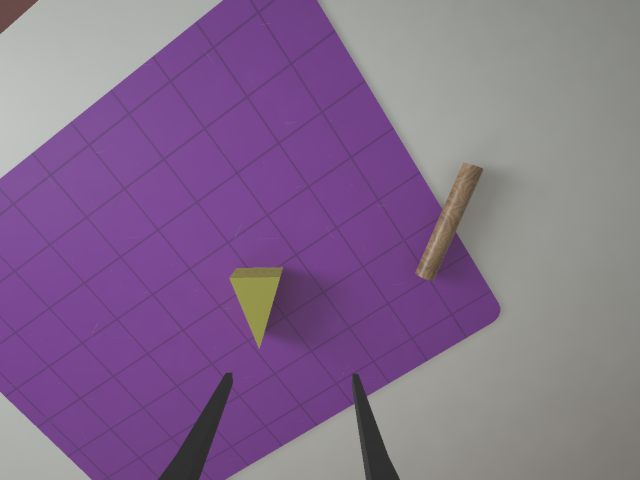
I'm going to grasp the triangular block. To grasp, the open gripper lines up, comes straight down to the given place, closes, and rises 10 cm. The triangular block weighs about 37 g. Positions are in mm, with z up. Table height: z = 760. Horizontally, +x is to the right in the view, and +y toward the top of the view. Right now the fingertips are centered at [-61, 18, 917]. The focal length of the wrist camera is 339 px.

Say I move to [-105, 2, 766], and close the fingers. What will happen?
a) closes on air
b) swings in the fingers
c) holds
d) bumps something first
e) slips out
c
